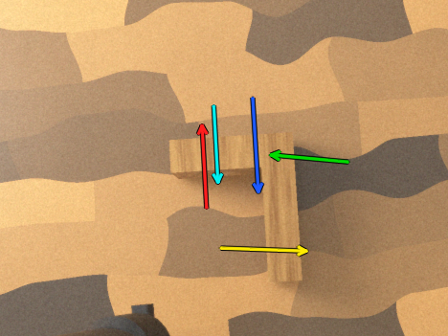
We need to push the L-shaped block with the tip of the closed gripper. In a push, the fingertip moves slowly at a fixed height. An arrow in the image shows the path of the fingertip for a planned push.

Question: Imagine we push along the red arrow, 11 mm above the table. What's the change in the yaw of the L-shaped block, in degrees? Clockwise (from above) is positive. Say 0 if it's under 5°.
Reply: 35
